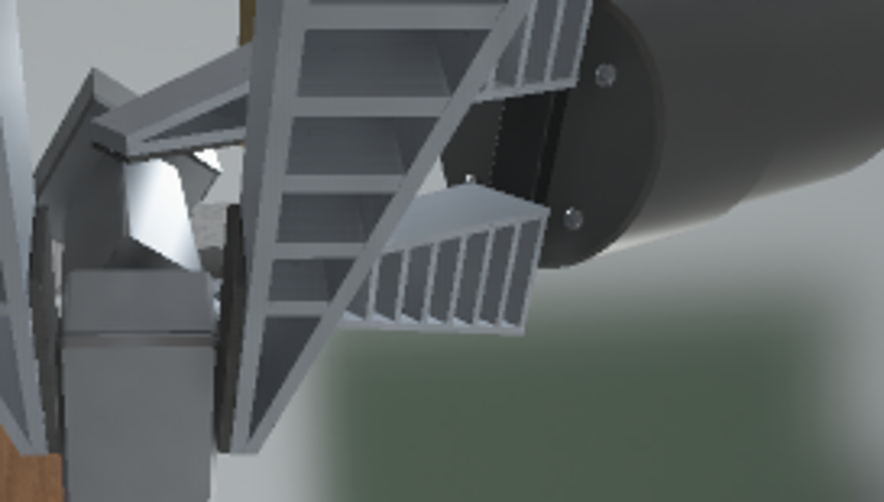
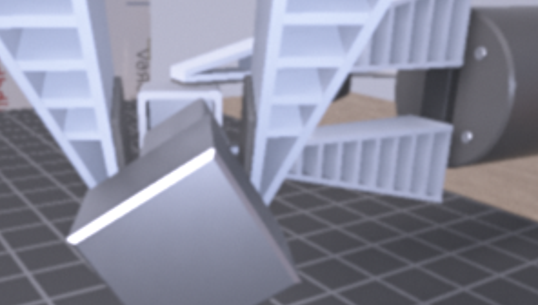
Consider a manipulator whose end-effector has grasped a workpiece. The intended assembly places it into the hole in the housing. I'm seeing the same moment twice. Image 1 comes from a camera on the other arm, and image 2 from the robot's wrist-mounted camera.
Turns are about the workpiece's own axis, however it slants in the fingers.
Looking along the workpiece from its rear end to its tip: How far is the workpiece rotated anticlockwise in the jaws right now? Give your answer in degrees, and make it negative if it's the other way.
32

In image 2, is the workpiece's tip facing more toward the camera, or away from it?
Away

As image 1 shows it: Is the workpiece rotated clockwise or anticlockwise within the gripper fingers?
Clockwise

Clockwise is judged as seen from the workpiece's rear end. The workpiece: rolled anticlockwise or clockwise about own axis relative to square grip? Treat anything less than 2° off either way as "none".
Anticlockwise

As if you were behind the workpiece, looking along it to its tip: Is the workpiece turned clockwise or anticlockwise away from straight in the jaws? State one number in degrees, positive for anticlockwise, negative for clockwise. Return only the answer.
32
